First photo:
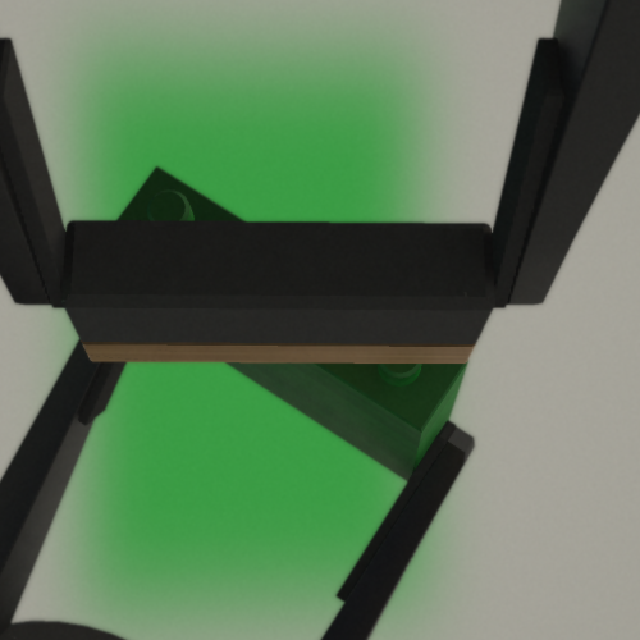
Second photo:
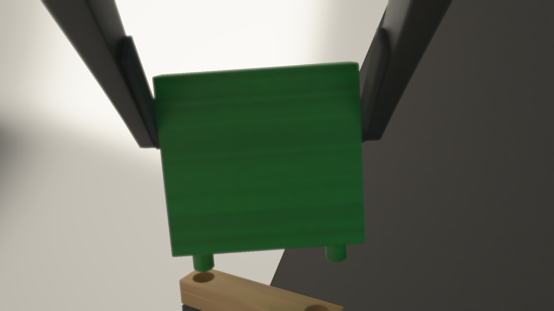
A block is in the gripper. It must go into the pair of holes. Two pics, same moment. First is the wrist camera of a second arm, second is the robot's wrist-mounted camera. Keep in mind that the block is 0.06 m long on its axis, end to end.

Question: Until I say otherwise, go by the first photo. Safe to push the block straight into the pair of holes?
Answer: No. Swing the block's tail end 3.7 degrees to the left and 2.9 degrees nearer to the camera, pivoting on its leading end. Twist it 33.9 degrees clockwise, as seen from its tail end. Shift the block 8 mm nearer to the camera. Then slide it straight in.
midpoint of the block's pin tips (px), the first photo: [281, 280]
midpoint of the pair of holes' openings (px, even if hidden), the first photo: [279, 323]
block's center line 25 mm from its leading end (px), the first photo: [291, 325]
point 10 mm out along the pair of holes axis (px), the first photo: [279, 344]
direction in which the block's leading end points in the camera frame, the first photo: [-0.05, -0.27, -0.96]
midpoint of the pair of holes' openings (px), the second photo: [256, 293]
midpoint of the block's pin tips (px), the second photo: [270, 263]
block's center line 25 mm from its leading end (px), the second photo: [264, 185]
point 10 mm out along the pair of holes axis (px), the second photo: [254, 262]
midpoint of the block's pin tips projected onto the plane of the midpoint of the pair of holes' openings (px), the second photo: [271, 280]
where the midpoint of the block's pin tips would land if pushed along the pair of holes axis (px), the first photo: [281, 266]

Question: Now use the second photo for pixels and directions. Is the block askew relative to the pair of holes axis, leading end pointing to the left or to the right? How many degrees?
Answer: right, 1.3 degrees
